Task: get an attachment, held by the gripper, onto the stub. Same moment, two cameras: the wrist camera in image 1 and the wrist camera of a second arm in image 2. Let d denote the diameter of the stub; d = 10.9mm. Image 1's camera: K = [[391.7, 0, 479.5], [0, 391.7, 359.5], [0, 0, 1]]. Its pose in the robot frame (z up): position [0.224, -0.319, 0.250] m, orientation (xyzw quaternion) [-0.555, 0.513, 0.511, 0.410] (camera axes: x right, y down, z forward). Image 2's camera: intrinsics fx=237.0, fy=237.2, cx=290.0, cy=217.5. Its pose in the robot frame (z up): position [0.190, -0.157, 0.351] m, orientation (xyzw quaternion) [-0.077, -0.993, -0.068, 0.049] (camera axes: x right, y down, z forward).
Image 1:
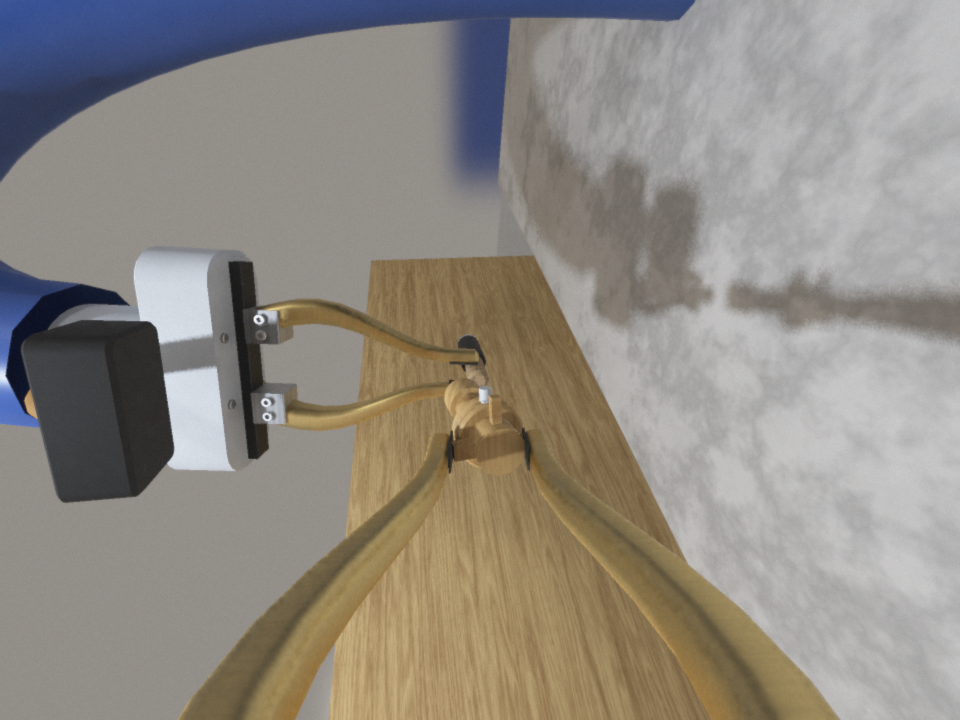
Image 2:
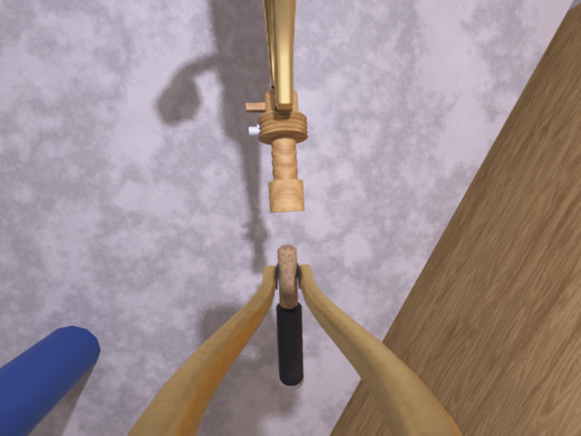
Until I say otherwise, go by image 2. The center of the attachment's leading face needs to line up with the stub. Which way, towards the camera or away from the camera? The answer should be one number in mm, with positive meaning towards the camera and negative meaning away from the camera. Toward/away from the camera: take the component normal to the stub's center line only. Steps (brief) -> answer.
Image 2: leading end at (287, 211), stub at (286, 246)
Image 1: leading end at (462, 395), stub at (478, 380)
Let g be the gap along the axis, d the offset away from image 2's camera, and s the offset to the right in image 2
s ≈ 0.8 mm
In image 2 it looks 17.2 mm out along the axis: 0.95 g + 0.31 d = 17.2
In image 1 it looks -9.1 mm across the axis (right is positive): 0.95 d - 0.33 s = -9.1
Solving: g = 21.1 mm, d = -9.3 mm
Final answer: -9.3
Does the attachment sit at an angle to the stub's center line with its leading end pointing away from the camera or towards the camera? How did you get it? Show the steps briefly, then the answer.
If it were straight, the attachment would be seen about 80° from end-on
It's seen about 90° from end-on
Its tail end leans 90 - 80 = 10° away from the camera, so its leading end points towards the camera
Final answer: towards
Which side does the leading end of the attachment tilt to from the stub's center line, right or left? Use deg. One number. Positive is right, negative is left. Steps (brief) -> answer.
Leading end at (287, 211)
30 mm back along its center line: (284, 151)
If it were straight, that would be at (285, 149)
The difference has a component of 1.4 px left
At about 2.05 px/mm, that's 1.4 / 2.05 = 0.7 mm
Its tail end leans asin(0.7 / 30) = 1° that way, so its leading end points right
Final answer: 1
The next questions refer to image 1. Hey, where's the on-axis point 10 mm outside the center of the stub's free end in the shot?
(480, 387)
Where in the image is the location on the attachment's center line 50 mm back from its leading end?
(494, 442)
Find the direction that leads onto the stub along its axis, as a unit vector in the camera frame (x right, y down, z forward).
[-0.09, -0.25, 0.96]
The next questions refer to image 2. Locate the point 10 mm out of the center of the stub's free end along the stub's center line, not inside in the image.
(286, 229)
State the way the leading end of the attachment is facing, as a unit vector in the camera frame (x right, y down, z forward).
[0.05, 1.00, 0.03]
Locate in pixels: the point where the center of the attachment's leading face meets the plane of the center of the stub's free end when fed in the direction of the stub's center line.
(288, 251)
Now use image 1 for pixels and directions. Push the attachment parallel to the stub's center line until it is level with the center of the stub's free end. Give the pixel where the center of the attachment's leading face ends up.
(460, 382)
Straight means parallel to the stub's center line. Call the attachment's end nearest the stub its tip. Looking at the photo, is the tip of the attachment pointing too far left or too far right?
It's pointing too far left.
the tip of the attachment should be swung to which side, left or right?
right
